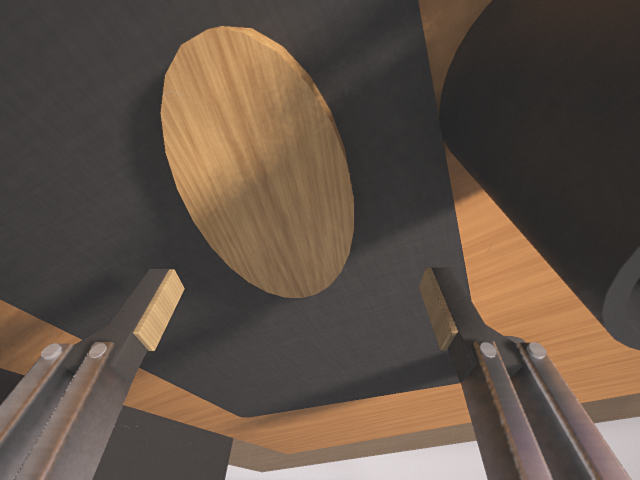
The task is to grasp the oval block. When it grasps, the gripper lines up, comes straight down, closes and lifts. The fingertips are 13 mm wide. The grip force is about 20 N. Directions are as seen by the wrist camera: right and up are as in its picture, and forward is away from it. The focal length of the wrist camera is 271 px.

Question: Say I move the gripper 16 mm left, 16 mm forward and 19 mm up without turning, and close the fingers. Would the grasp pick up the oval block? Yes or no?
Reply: Yes

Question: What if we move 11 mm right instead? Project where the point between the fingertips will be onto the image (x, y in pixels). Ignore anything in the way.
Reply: (324, 278)

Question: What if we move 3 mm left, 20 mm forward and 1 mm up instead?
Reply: (296, 269)

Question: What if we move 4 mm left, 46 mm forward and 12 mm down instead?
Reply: (298, 286)

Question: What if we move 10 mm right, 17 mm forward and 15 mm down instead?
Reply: (323, 303)

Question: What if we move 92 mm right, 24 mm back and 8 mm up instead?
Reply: (558, 263)
